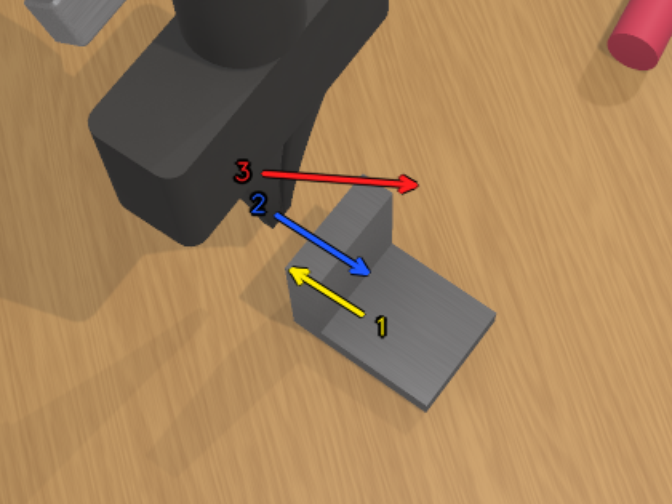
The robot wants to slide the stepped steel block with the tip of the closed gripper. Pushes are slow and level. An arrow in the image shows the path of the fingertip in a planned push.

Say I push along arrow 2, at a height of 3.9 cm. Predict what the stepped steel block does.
It slides along with almost no turn.
